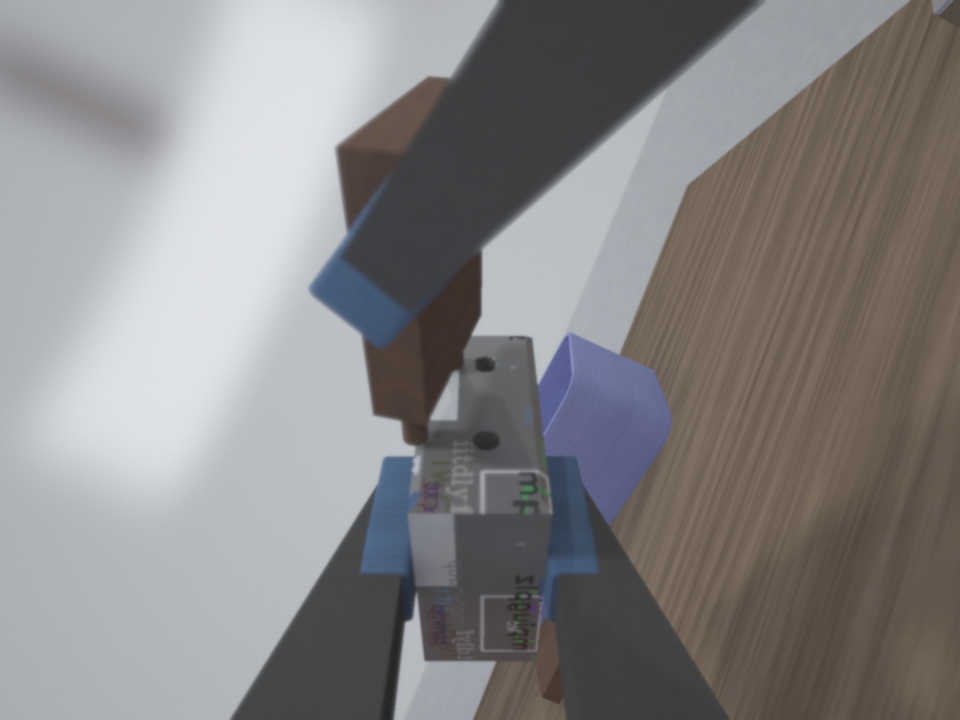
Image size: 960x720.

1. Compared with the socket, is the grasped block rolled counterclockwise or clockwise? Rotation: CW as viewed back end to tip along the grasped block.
clockwise
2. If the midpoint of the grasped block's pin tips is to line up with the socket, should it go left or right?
right
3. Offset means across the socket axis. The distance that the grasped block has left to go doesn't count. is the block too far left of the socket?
yes
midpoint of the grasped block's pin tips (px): (435, 399)
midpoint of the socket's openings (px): (485, 399)
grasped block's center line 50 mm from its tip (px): (422, 179)
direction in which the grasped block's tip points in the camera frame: [0.00, 0.79, 0.62]
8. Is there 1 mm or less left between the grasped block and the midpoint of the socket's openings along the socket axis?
yes
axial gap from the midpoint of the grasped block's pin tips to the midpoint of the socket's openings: 0.1 mm
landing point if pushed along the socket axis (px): (435, 400)
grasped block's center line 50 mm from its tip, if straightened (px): (422, 179)
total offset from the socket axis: 11.0 mm
